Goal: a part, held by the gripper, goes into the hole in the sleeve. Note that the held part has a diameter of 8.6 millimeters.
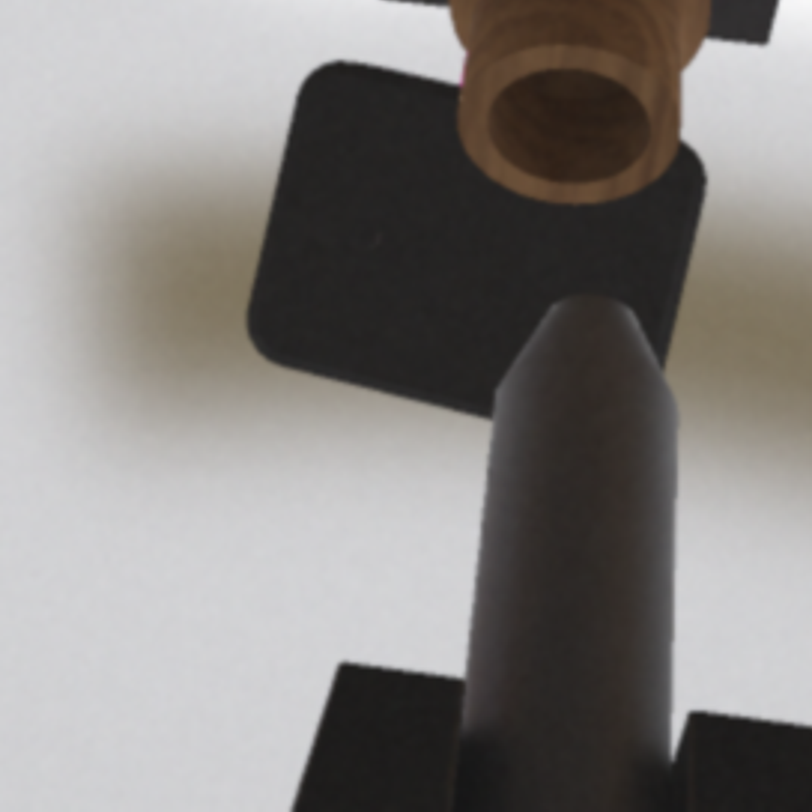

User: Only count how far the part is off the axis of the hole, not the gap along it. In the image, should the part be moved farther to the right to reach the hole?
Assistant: No
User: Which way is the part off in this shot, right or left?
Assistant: It's off to the right.
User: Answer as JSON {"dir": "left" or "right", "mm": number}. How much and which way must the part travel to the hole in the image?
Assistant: {"dir": "left", "mm": 2}
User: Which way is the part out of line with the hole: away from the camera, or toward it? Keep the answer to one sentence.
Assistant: It is out of line toward the camera.
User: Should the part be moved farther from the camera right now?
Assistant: Yes
